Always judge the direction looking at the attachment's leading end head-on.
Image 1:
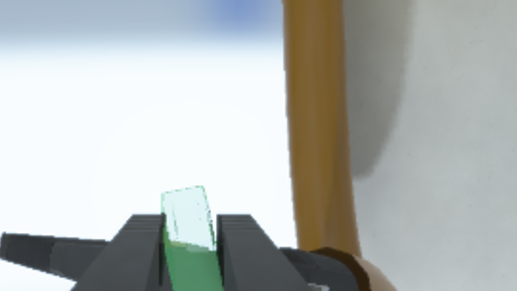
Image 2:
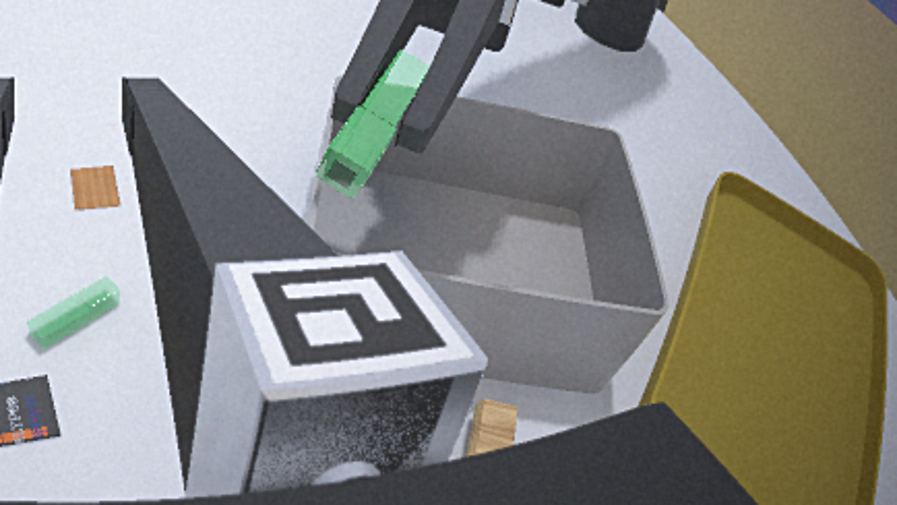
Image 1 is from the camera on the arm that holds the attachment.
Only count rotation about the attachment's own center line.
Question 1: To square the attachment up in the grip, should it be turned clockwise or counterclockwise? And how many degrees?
counterclockwise, 10.7 degrees
